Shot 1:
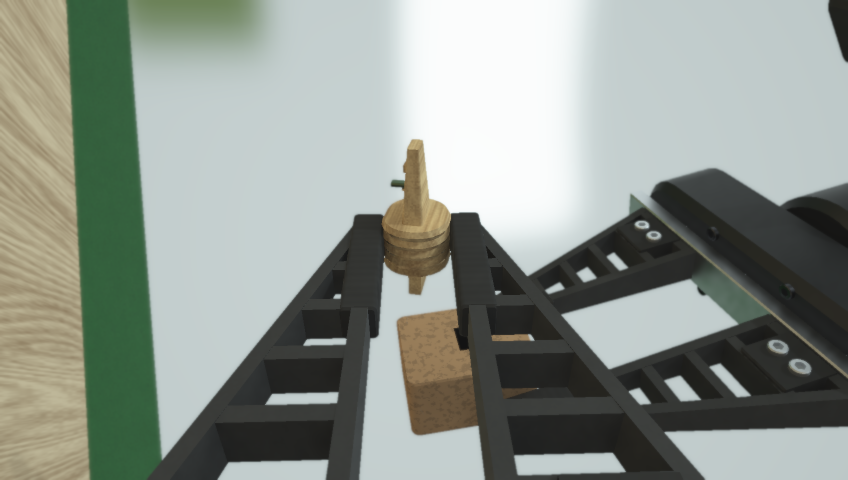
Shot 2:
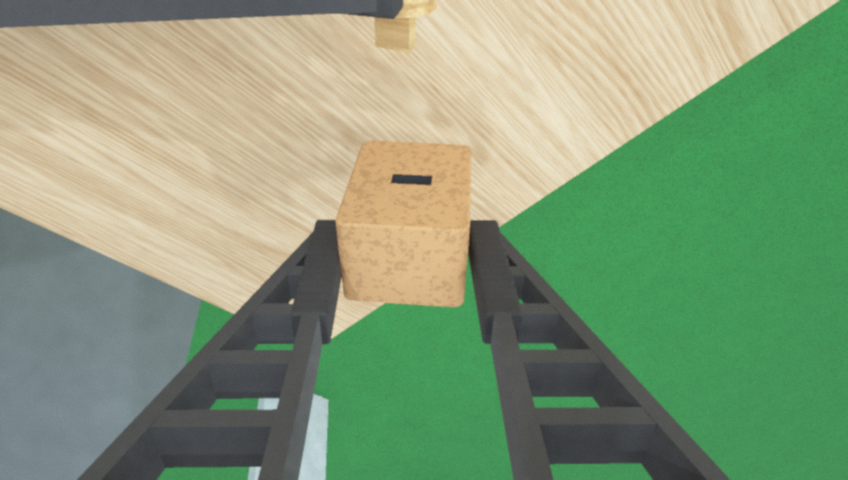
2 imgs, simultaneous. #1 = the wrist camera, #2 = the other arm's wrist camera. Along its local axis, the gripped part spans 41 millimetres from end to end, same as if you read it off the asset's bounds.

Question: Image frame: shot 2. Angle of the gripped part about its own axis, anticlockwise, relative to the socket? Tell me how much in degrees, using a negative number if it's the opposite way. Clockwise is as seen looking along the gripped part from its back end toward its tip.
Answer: -19

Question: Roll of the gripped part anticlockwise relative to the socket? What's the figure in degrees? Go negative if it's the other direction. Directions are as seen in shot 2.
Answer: -19

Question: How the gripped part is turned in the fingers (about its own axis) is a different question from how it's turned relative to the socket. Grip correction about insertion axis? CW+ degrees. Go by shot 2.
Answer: -12°

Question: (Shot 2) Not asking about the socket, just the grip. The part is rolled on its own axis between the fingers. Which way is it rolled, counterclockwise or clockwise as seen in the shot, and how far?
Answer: Clockwise, 12°

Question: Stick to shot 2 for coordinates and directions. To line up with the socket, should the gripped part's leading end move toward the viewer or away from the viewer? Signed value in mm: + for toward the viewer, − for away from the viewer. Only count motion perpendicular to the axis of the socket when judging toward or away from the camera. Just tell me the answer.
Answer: 14

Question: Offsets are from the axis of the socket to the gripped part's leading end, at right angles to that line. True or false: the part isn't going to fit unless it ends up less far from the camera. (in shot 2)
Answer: True

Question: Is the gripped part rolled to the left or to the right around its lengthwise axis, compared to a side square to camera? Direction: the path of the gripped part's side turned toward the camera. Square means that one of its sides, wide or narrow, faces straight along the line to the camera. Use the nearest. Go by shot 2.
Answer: left

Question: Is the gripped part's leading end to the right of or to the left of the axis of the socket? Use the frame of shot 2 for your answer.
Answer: left
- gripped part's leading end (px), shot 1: (418, 285)
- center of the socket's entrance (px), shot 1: (463, 338)
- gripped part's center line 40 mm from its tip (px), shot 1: (415, 148)
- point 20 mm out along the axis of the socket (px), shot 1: (462, 288)
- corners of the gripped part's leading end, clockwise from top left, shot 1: (415, 275), (426, 276), (420, 295), (409, 294)
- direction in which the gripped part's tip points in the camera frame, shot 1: [0.01, 0.84, 0.55]
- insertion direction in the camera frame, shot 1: [0.06, 0.82, 0.57]
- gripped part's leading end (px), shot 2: (395, 47)
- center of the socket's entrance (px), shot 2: (411, 179)
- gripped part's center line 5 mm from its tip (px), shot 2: (395, 26)
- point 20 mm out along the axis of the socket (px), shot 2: (411, 103)
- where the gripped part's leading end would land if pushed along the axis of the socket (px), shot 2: (397, 152)
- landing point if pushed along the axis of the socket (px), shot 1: (424, 356)

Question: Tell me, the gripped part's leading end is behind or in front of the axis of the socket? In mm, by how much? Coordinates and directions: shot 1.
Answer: in front, 7 mm

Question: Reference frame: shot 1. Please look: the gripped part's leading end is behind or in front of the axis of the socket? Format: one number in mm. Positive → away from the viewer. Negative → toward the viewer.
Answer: -7
